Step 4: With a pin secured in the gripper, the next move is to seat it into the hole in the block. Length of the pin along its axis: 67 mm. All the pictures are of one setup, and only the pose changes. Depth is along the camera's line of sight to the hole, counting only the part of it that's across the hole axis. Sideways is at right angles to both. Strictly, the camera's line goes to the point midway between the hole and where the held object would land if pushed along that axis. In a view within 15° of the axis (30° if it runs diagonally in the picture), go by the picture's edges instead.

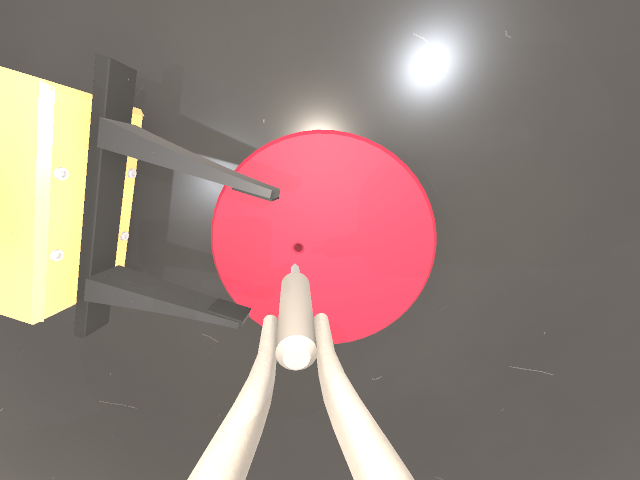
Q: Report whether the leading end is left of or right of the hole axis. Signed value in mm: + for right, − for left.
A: 1.1

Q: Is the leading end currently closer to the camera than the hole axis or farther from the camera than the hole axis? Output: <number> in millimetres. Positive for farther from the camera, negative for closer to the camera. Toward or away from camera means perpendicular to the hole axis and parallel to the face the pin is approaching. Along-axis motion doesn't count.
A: 2.9
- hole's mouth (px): (298, 248)
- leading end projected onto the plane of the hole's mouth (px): (298, 254)

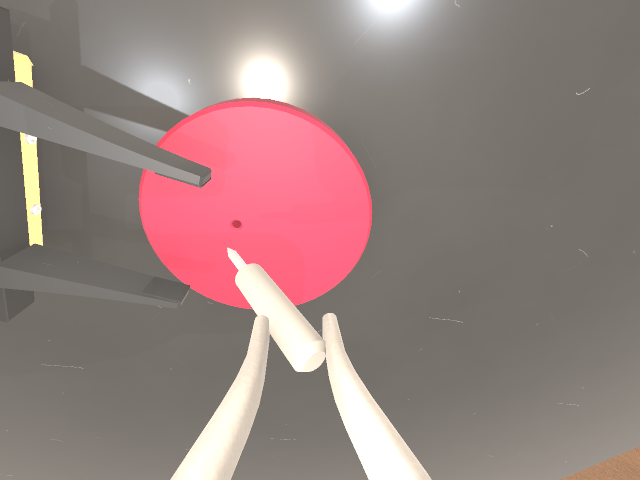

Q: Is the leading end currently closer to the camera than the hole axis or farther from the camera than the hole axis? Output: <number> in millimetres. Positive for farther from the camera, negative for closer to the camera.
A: -2.5
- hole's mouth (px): (236, 225)
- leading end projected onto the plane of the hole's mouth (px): (237, 220)

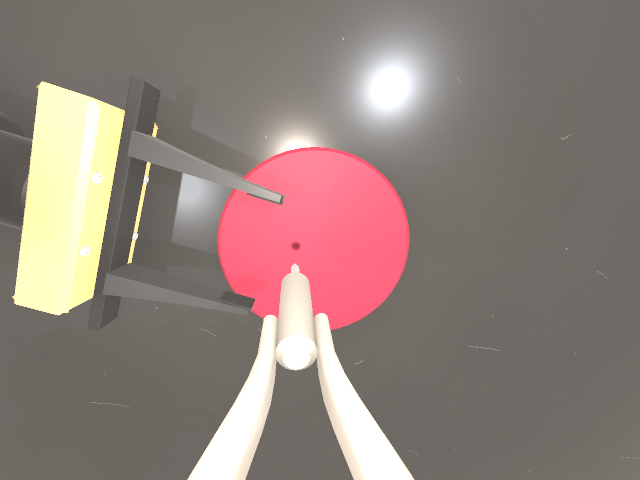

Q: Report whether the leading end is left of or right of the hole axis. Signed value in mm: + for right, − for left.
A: -0.2

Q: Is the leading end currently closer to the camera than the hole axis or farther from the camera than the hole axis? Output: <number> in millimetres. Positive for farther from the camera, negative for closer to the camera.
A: -2.6
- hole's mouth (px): (295, 246)
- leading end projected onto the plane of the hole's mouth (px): (295, 242)

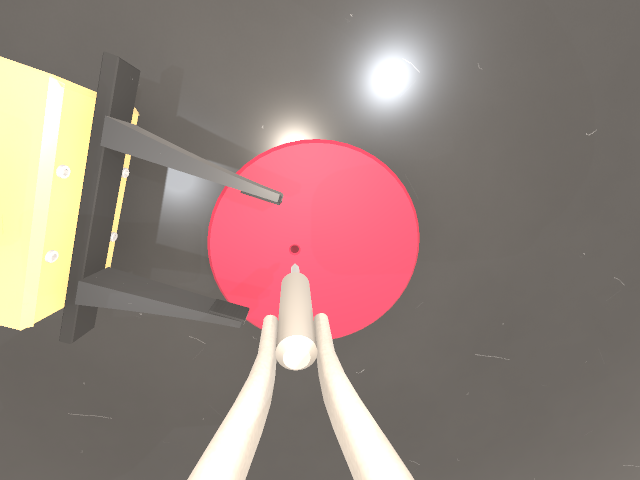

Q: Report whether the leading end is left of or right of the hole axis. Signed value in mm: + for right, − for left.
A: 0.0

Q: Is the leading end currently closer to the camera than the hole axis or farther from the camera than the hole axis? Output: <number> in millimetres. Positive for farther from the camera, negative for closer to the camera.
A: 0.0
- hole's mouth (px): (294, 249)
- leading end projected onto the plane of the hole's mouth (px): (294, 249)

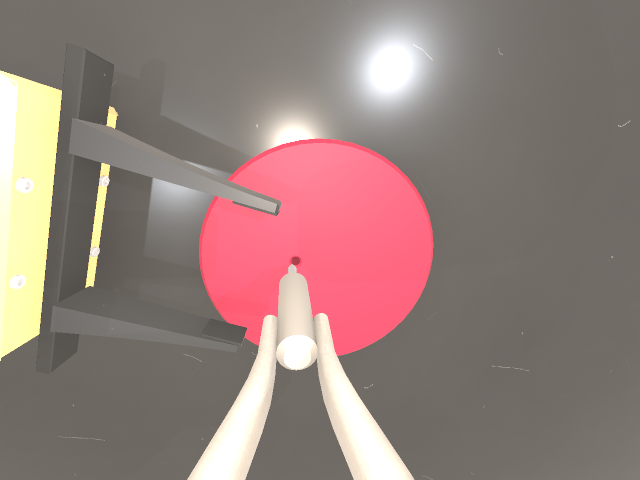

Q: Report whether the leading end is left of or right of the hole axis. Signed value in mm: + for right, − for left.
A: -1.7

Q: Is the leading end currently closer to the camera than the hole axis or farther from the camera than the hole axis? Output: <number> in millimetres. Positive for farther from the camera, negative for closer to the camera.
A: -0.5
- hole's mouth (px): (295, 261)
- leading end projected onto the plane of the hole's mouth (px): (292, 260)

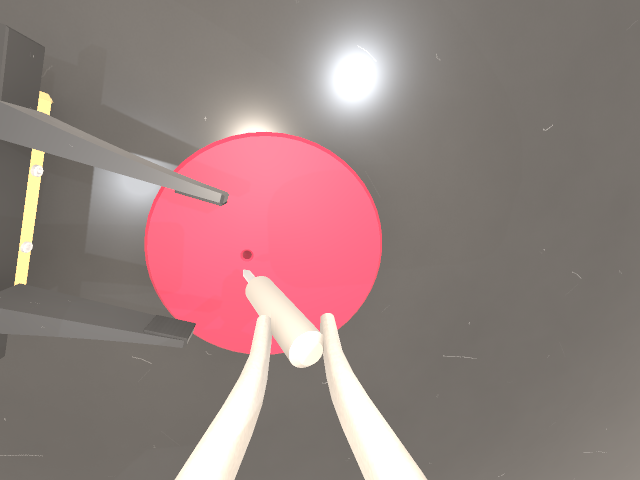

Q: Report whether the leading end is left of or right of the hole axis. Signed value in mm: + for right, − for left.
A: -0.4

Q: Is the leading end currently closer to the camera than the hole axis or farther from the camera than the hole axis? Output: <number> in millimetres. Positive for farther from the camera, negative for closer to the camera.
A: 3.1
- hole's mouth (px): (247, 255)
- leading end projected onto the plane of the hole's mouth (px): (245, 261)

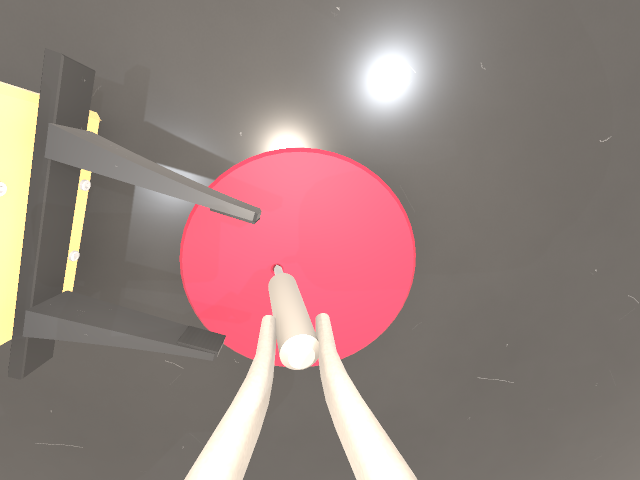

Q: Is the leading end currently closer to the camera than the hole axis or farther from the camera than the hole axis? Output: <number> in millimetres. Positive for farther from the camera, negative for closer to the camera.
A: -3.9
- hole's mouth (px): (277, 269)
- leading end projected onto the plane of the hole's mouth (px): (277, 261)

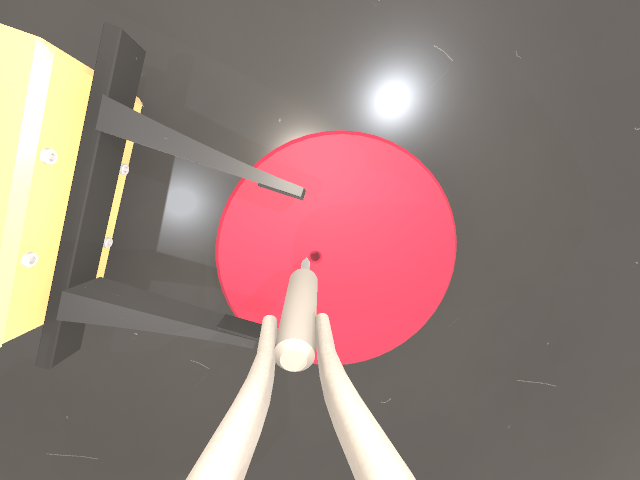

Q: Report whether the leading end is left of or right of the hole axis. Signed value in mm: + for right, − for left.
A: -4.1
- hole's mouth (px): (315, 257)
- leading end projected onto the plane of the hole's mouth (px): (306, 257)
